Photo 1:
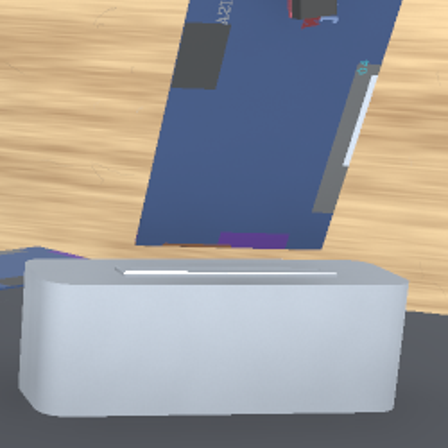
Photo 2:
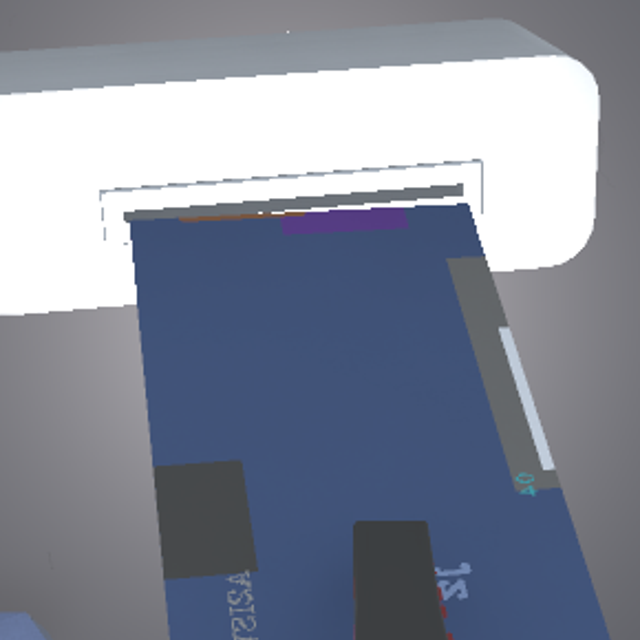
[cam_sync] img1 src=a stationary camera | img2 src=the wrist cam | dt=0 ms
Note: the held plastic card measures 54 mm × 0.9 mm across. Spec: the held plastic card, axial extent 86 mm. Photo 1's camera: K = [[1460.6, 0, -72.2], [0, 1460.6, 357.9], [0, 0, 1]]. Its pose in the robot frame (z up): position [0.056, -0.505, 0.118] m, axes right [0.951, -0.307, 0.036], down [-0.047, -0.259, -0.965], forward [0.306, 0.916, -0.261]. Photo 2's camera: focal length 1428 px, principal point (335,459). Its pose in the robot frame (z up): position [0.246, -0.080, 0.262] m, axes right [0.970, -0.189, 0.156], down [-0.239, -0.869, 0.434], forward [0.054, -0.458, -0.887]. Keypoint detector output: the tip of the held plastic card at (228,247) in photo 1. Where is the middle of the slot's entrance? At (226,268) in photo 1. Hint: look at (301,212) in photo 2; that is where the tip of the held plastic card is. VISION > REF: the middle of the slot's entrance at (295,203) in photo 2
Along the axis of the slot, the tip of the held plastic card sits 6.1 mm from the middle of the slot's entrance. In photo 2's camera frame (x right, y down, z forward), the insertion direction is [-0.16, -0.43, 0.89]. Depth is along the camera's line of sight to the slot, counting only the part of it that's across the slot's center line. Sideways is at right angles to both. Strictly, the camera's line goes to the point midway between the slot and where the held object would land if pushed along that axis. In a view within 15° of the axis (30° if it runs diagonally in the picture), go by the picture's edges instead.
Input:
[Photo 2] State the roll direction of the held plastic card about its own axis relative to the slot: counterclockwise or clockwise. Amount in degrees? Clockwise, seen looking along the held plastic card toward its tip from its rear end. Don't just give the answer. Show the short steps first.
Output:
Across its tip, its midline runs from (138,221) to (459,204)
Matched to the slot, that would run from (138,226) to (460,199)
So it's rolled about 2° clockwise
Answer: 2° clockwise
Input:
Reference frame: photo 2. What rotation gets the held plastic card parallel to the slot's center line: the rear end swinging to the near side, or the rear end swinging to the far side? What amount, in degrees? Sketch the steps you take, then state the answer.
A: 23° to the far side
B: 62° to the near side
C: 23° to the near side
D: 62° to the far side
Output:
Tip at (301,212)
50 mm back along its center line: (353,455)
If it were straight, that would be at (355,323)
The difference has a component of 132.3 px to the far side
At about 6.9 px/mm, that's 132.3 / 6.9 = 19.2 mm
Its rear end leans asin(19.2 / 50) = 23° that way, so its tip points to the near side
Answer: C
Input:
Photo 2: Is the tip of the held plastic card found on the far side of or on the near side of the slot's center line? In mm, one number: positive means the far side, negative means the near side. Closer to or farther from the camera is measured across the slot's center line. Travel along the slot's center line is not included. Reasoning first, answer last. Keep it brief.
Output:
Photo 2: tip at (301,212), slot at (295,203)
Photo 1: tip at (228,247), slot at (226,268)
Let g be the gap along the axis, d the offset away from photo 2's camera, and s the offset to the right in photo 2
s ≈ 0.2 mm
In photo 2 it looks 1.7 mm out along the axis: 0.3 g + 0.95 d = 1.7
In photo 1 it looks 6.0 mm out along the axis: 0.98 g - 0.14 d + 0.13 s = 6.0
Solving: g = 6.1 mm, d = -0.1 mm
Answer: -0.1
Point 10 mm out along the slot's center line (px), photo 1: (229,233)
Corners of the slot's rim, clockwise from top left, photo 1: (131,267), (317,268), (320,270), (133,269)
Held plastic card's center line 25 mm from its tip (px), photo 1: (249,171)
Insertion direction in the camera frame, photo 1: [-0.04, 0.96, 0.26]
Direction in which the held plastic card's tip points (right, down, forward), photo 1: [-0.09, 0.77, 0.63]
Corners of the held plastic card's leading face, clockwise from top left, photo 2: (137,219), (460,202), (459,206), (138,223)
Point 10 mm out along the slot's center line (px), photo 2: (304,221)
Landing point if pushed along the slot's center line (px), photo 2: (296,202)
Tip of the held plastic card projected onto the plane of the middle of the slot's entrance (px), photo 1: (226,268)
